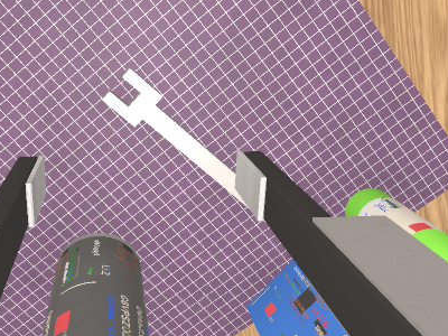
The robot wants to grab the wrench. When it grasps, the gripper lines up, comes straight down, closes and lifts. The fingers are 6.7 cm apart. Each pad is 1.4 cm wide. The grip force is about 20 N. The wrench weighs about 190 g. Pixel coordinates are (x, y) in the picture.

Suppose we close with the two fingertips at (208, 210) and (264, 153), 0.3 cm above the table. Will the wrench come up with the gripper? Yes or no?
Yes
